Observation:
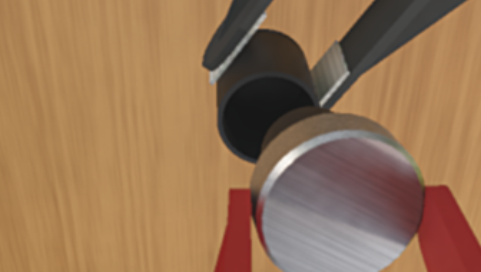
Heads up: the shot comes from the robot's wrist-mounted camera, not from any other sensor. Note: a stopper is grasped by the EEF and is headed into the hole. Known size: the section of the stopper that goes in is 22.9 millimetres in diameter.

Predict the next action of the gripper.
Tilt the stopper's tail end 8° left and 4° to the far side, pivoting on its leading end. Move the stopper 7 mm left and 3 mm to the far side. Then push it straight in.
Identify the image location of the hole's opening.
(269, 120)
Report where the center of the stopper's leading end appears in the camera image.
(307, 150)
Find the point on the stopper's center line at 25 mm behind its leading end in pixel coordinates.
(339, 206)
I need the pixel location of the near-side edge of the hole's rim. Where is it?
(260, 77)
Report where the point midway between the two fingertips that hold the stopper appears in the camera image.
(334, 203)
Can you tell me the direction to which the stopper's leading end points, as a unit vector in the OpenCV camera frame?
[-0.18, -0.36, 0.92]
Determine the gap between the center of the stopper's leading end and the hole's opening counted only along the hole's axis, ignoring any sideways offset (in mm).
23 mm
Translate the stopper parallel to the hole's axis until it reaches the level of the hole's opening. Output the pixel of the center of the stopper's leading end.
(296, 104)
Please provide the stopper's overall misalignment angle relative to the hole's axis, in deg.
8°
